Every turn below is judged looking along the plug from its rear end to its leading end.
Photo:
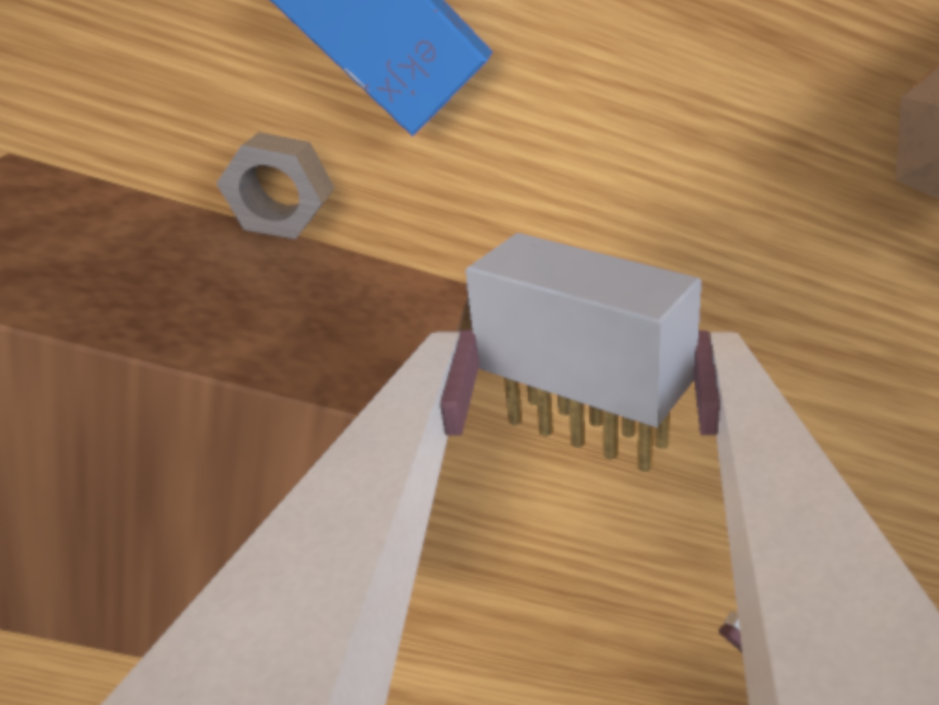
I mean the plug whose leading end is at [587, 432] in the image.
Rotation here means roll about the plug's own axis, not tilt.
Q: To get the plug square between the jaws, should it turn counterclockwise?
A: Yes
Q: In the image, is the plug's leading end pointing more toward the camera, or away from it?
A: Away
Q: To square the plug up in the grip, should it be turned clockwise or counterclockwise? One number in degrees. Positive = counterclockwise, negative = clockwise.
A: 28
